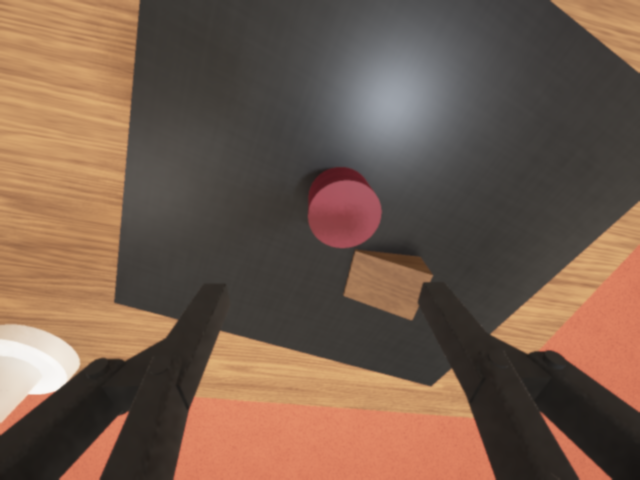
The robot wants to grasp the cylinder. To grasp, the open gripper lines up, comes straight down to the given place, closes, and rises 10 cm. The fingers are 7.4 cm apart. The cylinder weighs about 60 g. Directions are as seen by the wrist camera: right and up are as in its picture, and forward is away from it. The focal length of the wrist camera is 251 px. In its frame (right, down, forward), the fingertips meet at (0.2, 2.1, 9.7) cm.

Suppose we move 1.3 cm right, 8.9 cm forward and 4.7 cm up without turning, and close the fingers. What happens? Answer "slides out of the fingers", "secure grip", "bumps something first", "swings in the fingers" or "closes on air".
secure grip
